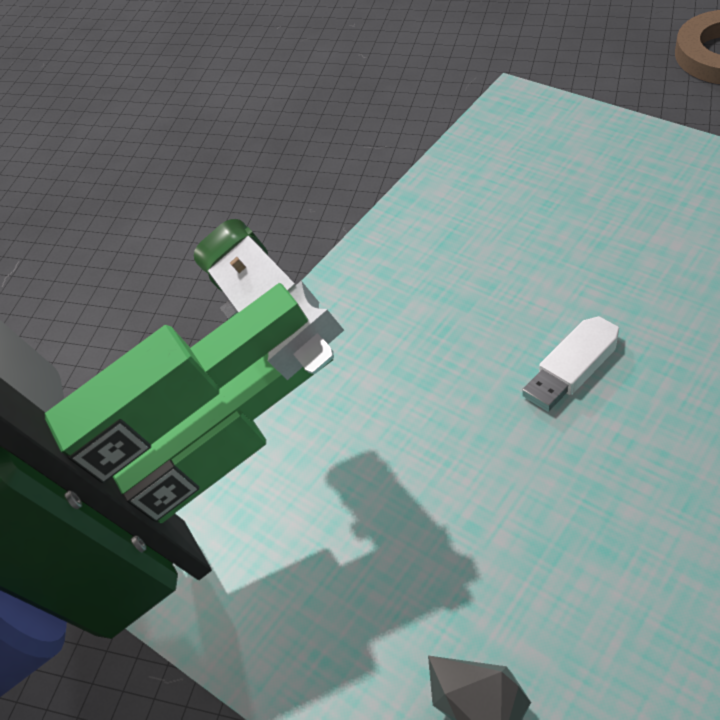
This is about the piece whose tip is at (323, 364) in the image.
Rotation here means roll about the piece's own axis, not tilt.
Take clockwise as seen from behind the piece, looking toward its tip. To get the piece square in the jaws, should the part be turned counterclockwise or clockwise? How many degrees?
4.8° counterclockwise
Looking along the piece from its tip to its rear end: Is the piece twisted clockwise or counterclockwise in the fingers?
counterclockwise
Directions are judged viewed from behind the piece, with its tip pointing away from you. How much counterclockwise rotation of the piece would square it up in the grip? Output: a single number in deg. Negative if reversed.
4.8
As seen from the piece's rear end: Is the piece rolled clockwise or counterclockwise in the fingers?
clockwise
